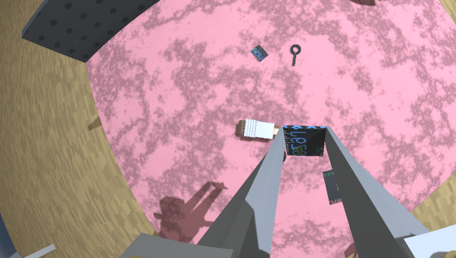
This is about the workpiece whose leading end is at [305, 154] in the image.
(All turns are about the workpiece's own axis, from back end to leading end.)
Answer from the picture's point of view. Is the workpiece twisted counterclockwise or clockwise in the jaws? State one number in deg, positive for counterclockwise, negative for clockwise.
-5.0
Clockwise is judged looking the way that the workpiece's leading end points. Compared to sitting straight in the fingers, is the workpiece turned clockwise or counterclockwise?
Clockwise
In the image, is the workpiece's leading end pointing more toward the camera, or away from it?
Away
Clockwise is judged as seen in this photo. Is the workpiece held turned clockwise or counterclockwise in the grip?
Clockwise
